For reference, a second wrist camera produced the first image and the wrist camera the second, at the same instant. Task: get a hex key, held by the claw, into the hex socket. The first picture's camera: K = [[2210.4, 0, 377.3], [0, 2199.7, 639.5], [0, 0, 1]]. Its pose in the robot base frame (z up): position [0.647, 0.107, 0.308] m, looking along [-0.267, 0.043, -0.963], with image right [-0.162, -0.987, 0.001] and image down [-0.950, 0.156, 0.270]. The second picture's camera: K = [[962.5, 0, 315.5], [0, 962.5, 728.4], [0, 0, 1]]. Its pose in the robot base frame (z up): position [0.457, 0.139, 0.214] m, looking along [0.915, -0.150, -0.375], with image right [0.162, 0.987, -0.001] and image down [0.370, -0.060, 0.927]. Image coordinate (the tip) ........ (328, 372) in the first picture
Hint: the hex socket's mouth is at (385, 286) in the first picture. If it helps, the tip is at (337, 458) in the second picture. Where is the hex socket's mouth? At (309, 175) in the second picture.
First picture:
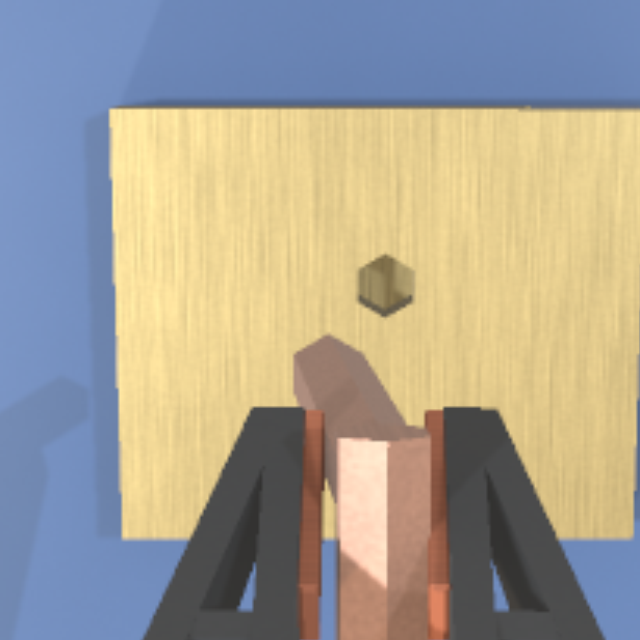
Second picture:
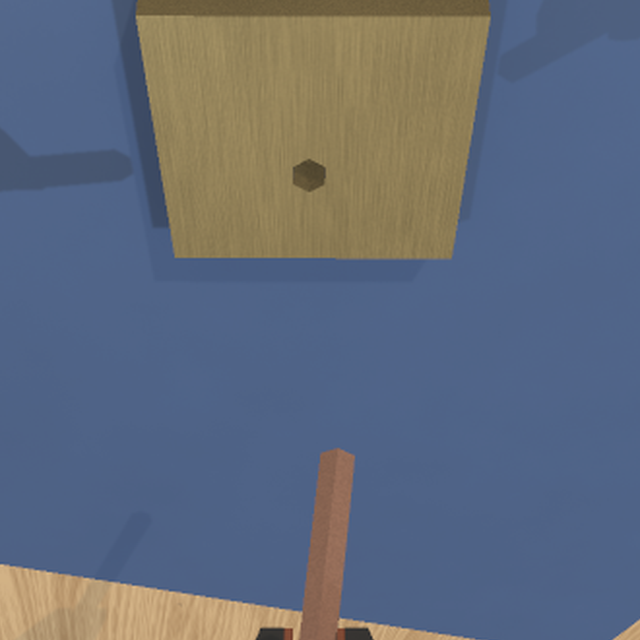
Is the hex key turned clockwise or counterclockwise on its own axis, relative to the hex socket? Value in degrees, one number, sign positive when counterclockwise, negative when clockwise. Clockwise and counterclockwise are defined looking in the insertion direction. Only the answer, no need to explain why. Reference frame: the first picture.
0
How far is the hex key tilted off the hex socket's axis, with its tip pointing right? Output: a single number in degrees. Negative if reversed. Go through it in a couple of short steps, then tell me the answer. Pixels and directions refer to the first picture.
Tip at (328, 372)
50 mm back along its center line: (376, 471)
If it were straight, that would be at (314, 471)
The difference has a component of 61.6 px right
At about 12.96 px/mm, that's 61.6 / 12.96 = 4.8 mm
Its tail end leans asin(4.8 / 50) = 6° that way, so its tip points left
Answer: -6
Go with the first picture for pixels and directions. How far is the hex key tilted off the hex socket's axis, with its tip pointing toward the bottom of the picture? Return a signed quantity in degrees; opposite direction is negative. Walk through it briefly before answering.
Tip at (328, 372)
50 mm back along its center line: (376, 471)
If it were straight, that would be at (314, 471)
The difference has a component of 0.8 px toward the bottom of the picture
At about 12.68 px/mm, that's 0.8 / 12.68 = 0.1 mm
Its tail end leans asin(0.1 / 50) = 0° that way
Answer: 0
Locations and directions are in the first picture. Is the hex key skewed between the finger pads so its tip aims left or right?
left
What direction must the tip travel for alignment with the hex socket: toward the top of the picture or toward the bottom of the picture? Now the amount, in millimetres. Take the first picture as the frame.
0.5 mm down
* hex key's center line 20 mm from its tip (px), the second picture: (328, 543)
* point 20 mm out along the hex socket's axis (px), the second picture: (308, 239)
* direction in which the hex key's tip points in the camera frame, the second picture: [0.10, -0.92, 0.37]
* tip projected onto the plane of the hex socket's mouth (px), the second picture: (335, 177)
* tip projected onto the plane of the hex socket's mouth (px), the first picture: (340, 282)
